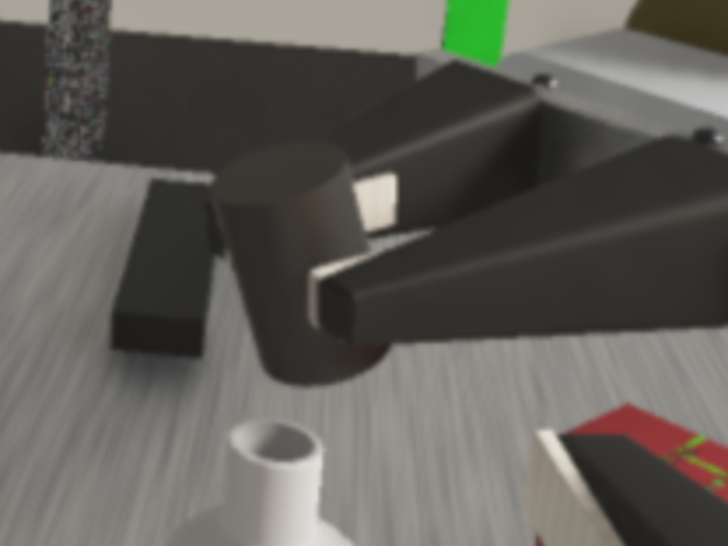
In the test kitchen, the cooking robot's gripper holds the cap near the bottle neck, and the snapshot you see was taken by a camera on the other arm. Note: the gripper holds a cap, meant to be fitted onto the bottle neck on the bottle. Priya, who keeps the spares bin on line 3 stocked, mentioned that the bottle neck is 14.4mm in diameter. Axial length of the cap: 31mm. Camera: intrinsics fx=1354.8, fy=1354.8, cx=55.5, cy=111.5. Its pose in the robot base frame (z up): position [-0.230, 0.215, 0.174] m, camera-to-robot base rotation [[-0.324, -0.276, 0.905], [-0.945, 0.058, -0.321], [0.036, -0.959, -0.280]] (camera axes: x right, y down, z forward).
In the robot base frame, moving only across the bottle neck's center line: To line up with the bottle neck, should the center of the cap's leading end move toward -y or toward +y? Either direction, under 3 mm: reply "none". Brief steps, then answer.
Move to the right ≈ -6.3 mm, along [-0.52, -0.85, 0.00]
Move away from the viewer ≈ -5.2 mm, along [0.85, -0.52, 0.00]
y: -6.3 × -0.85 + -5.2 × -0.52 = 8.1 mm
Answer: +y

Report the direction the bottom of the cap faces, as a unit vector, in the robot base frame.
[-0.07, -0.33, -0.94]

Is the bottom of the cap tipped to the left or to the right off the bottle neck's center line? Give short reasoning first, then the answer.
Bottom at (326, 350)
30 mm back along its center line: (278, 175)
If it were straight, that would be at (345, 163)
The difference has a component of 65.5 px to the left
At about 6.97 px/mm, that's 65.5 / 6.97 = 9.4 mm
Its upper end leans asin(9.4 / 30) = 18° that way, so its bottom points to the right
Answer: right

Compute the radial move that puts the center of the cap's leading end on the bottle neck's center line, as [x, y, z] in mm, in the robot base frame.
[-1.2, 8.1, 0.0]

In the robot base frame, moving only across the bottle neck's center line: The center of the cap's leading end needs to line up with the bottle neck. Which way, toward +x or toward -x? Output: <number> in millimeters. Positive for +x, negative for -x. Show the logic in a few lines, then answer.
Move to the right ≈ -6.3 mm, along [-0.52, -0.85, 0.00]
Move away from the viewer ≈ -5.2 mm, along [0.85, -0.52, 0.00]
x: -6.3 × -0.52 + -5.2 × 0.85 = -1.1 mm
Answer: -1.1

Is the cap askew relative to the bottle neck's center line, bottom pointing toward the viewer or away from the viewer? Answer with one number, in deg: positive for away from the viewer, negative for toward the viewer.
7

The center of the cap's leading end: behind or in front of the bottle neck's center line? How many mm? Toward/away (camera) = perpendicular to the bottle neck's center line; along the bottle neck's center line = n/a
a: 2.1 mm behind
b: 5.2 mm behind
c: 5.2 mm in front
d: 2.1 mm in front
b

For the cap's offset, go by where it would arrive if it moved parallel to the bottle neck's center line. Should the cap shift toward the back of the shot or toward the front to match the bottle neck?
Toward the front
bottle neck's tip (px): (275, 441)
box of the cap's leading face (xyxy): [261, 314, 393, 388]
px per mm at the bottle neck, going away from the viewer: 3.3
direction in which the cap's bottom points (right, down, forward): [0.30, 0.90, 0.31]
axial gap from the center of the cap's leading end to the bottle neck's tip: 13.7 mm
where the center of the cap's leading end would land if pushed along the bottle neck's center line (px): (318, 430)
